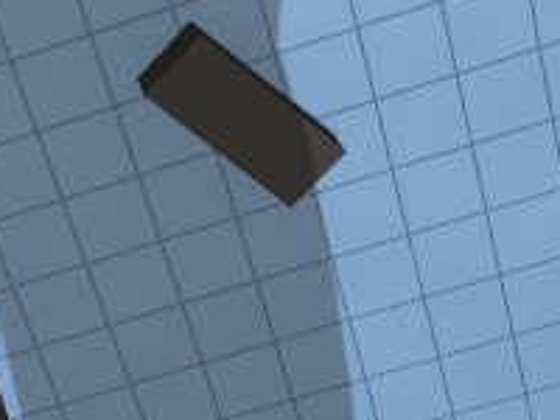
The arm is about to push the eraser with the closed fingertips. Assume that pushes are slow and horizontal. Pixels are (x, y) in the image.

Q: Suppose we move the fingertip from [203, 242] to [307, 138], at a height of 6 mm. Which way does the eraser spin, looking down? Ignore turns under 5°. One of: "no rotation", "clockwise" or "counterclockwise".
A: counterclockwise
